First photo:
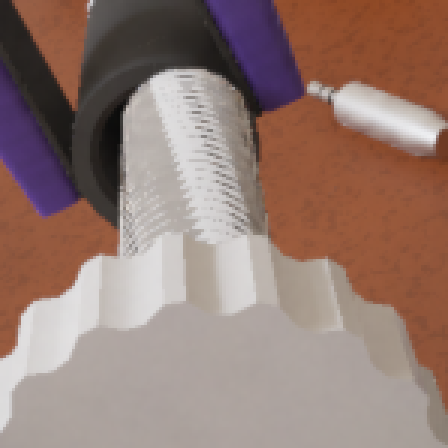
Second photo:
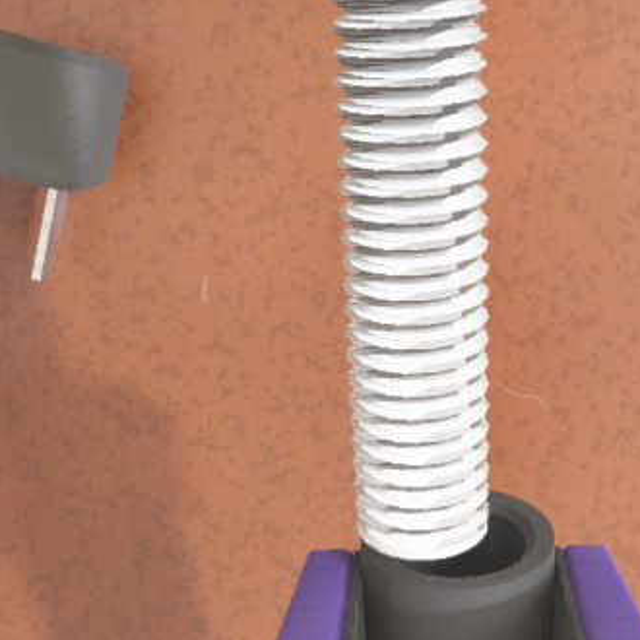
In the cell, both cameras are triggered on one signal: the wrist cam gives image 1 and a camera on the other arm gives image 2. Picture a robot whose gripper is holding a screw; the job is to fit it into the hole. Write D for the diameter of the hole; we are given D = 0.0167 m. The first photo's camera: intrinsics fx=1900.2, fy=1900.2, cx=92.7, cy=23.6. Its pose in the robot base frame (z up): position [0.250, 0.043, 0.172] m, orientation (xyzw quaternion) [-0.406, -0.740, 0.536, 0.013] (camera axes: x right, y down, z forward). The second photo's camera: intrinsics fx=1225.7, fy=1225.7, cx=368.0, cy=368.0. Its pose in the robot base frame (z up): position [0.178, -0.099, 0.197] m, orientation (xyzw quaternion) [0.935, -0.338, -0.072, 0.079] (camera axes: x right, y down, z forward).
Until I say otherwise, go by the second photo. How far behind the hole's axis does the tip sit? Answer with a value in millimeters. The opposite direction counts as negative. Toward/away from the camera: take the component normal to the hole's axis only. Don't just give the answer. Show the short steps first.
The second photo: tip at (422, 527), hole at (457, 534)
The first photo: tip at (186, 127), hole at (165, 153)
Let g be the gap along the axis, d the offset away from the second photo's camera, and s the offset to the right in the second photo
s ≈ -4.1 mm
In the second photo it looks 0.8 mm out along the axis: 0.85 g + 0.52 d + 0.01 s = 0.8
In the first photo it looks -3.1 mm out along the axis: 0.32 g + 0.86 d + 0.4 s = -3.1
Solving: g = 2.6 mm, d = -2.7 mm
So: -2.7
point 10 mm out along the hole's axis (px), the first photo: (166, 180)
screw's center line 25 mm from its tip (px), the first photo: (191, 199)
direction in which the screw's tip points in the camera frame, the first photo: [0.02, -0.27, 0.96]
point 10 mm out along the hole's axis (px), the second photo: (455, 461)
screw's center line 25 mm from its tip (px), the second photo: (416, 332)
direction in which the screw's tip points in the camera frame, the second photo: [0.04, 0.92, 0.39]
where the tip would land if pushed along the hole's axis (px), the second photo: (423, 546)
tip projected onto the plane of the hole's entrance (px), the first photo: (185, 120)
